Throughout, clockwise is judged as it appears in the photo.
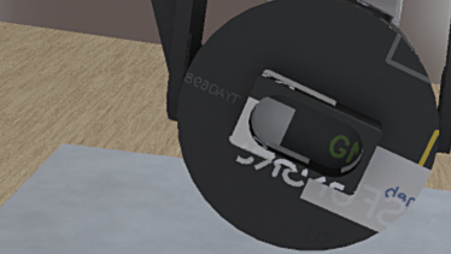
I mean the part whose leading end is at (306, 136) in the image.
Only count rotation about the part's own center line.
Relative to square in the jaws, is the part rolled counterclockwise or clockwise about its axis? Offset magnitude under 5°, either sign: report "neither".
Clockwise
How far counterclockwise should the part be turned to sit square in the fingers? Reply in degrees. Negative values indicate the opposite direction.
19
